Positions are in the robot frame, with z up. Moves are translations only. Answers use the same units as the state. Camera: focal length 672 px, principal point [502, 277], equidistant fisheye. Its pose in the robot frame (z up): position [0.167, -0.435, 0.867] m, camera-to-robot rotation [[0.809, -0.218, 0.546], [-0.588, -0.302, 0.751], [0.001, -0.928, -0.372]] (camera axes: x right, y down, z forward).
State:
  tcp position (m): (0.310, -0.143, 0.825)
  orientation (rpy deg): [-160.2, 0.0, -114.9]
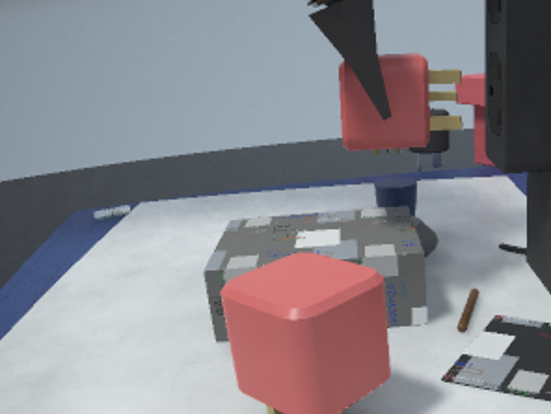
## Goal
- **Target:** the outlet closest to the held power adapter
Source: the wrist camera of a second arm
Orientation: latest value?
[-160.2, 0.0, -114.9]
